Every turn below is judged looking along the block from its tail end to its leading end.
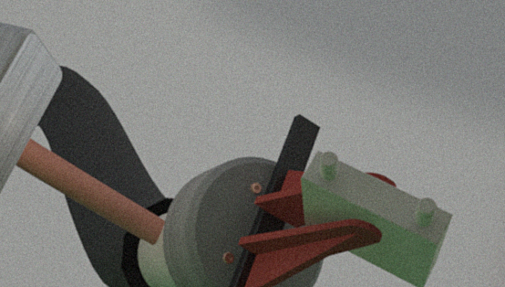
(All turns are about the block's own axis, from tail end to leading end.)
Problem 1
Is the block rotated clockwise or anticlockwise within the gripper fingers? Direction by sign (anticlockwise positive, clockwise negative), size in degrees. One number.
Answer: 11
